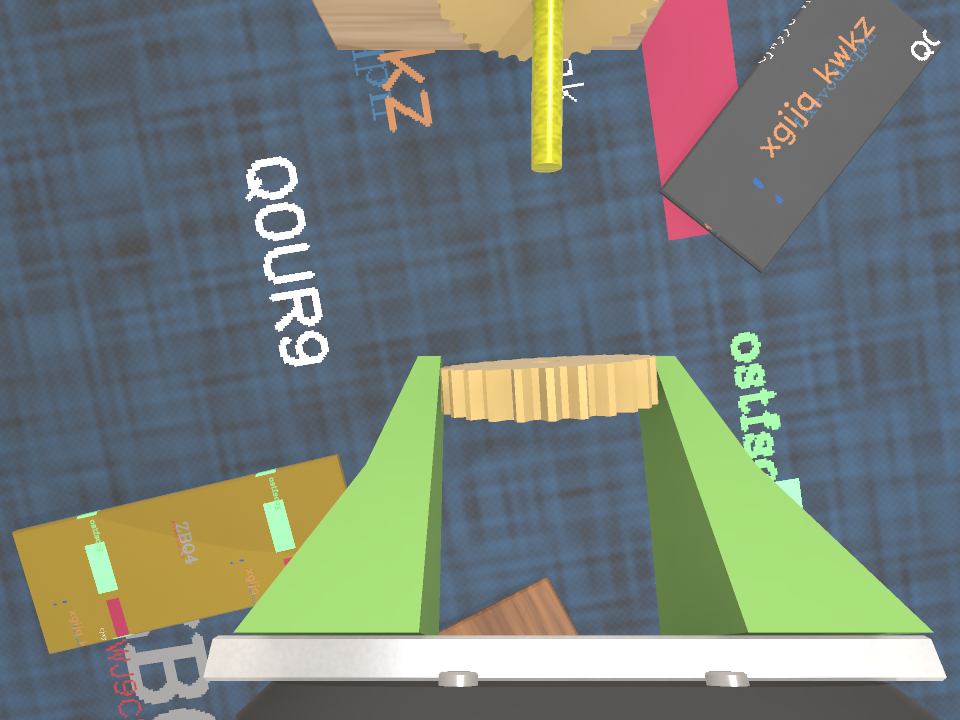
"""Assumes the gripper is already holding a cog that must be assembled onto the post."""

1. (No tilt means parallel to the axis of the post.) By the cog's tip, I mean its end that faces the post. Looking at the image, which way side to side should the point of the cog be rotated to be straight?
Right

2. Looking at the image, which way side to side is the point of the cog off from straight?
Left

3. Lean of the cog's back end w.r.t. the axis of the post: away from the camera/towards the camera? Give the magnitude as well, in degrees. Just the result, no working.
Towards, 1°

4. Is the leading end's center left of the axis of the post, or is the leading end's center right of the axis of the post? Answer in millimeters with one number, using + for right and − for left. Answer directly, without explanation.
0

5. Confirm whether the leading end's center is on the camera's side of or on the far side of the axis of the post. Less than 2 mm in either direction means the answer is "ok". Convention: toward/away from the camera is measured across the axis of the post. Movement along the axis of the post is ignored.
ok
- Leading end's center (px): (544, 361)
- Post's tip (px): (546, 167)
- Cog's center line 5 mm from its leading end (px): (545, 384)
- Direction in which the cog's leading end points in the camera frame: [-0.06, -1.00, -0.04]
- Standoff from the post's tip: 41 mm
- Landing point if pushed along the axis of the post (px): (546, 168)
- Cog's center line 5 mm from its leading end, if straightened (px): (544, 384)
